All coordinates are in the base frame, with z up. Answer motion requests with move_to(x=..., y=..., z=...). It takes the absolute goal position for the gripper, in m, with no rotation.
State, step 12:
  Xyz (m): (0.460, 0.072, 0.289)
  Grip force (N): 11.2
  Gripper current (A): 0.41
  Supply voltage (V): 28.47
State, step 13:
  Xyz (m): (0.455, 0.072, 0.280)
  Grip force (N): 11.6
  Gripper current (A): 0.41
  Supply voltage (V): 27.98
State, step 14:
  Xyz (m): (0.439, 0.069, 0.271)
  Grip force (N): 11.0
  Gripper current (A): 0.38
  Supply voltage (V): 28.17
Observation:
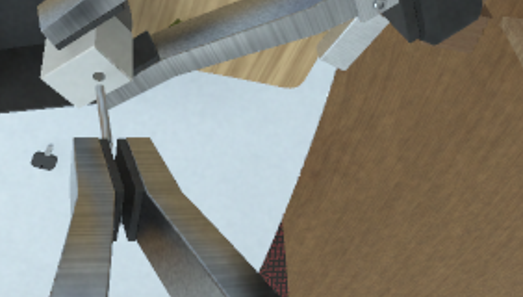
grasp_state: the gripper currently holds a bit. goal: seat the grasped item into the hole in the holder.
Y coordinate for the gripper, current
0.069 m
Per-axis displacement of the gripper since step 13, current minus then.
(-0.016, -0.003, -0.009)
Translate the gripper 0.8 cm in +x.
move_to(x=0.447, y=0.069, z=0.271)
